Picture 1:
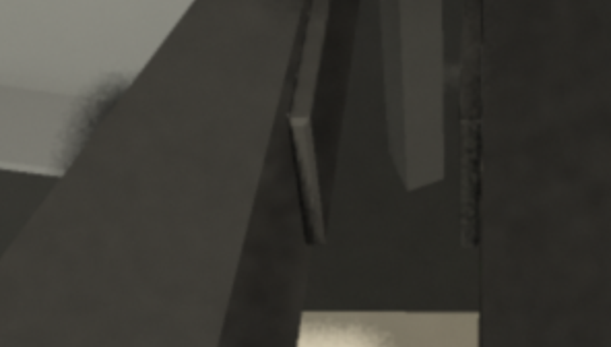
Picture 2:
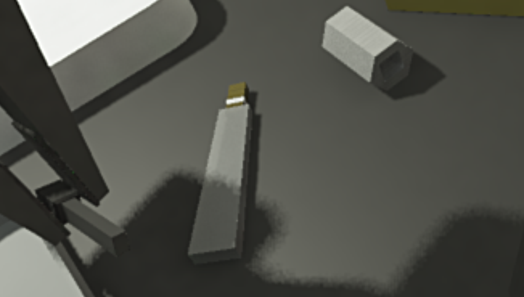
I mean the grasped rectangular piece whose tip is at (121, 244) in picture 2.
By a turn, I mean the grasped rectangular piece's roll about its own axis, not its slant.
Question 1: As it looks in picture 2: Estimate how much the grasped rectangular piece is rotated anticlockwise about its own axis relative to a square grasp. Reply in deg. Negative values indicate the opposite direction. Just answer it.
-24

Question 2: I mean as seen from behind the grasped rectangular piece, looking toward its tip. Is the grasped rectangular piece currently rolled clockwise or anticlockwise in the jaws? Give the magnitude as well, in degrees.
Anticlockwise, 24 degrees
